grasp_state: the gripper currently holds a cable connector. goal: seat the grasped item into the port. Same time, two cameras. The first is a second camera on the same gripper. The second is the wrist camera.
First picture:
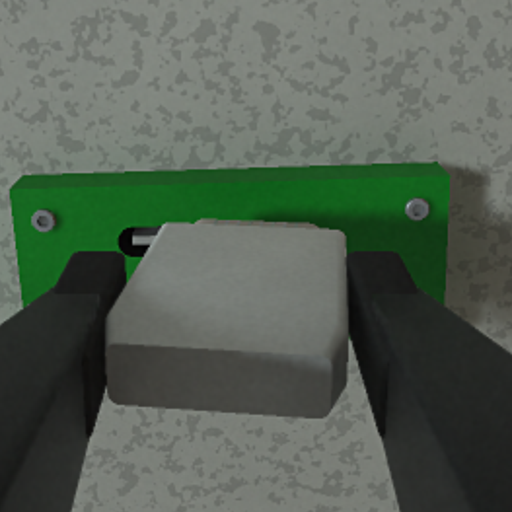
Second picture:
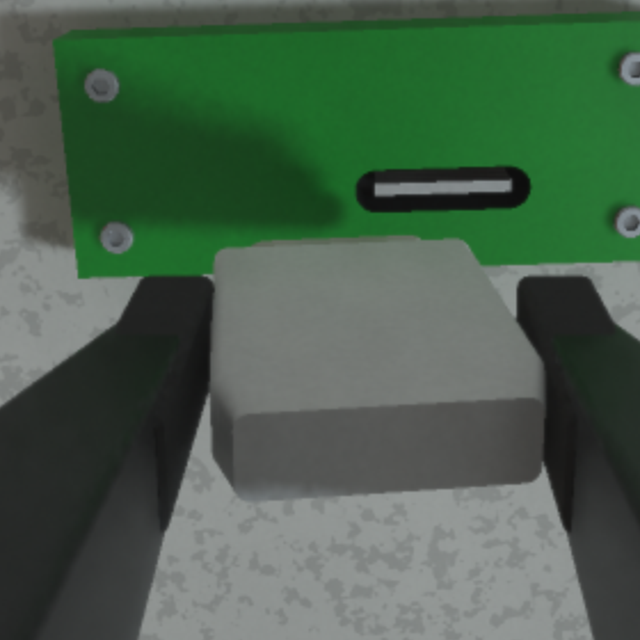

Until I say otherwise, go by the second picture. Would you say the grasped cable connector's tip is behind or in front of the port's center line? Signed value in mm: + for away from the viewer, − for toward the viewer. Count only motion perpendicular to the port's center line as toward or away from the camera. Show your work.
The second picture: tip at [336, 257], port at [442, 189]
The first picture: tip at [256, 235], port at [180, 240]
Let g be the gap along the axis, d the offset away from the second picture's camera, and s the offset to the right in the second picture
s ≈ -13.1 mm
In the second picture it looks 4.7 mm out along the axis: 0.29 g + 0.94 d + 0.16 s = 4.7
In the first picture it looks -3.0 mm out along the axis: 0.37 g - 0.9 d + 0.24 s = -3.0
Solving: g = 10.3 mm, d = 4.1 mm
Answer: 4.1
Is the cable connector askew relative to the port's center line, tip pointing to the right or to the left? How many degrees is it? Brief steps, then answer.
Tip at [336, 257]
30 mm back along its center line: [369, 373]
If it were straight, that would be at [327, 375]
The difference has a component of 41.5 px to the right
At about 11.39 px/mm, that's 41.5 / 11.39 = 3.6 mm
Its back end leans asin(3.6 / 30) = 7° that way, so its tip points to the left
Answer: 7° left
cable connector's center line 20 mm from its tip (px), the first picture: [242, 288]
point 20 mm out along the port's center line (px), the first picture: [171, 289]
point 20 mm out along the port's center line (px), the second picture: [456, 243]
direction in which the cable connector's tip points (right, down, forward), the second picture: [-0.12, -0.25, 0.96]
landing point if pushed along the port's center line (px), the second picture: [339, 228]
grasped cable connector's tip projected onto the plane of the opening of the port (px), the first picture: [254, 213]
